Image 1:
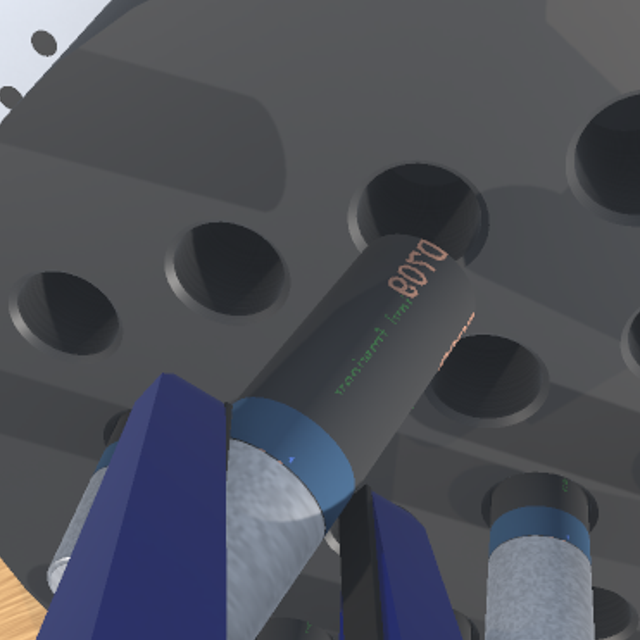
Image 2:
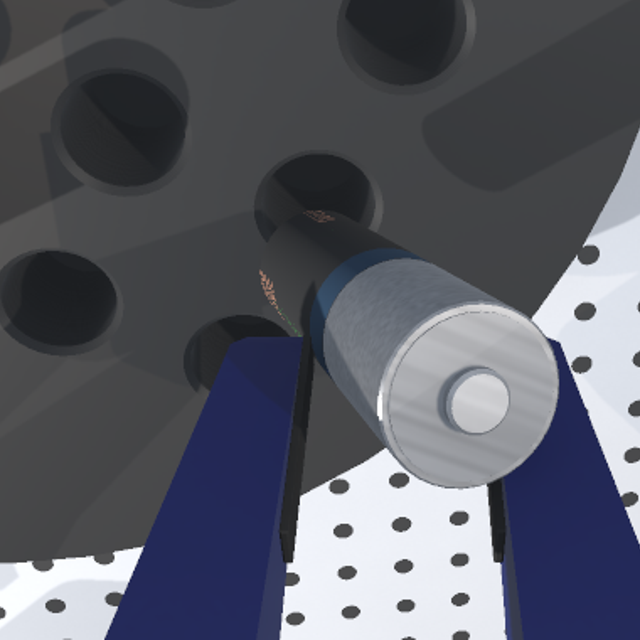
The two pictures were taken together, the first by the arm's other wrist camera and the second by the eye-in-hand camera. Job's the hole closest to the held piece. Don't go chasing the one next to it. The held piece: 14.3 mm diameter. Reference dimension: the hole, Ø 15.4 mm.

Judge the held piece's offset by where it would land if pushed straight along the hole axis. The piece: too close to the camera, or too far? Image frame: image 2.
Too far
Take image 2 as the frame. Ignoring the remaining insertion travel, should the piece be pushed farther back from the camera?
No.
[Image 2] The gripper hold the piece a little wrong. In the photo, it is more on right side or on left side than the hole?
Left side
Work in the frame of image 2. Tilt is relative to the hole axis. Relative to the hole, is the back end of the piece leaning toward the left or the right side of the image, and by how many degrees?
Toward the right side, 12.4 degrees
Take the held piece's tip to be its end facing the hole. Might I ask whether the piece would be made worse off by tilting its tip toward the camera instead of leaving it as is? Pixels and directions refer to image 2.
No
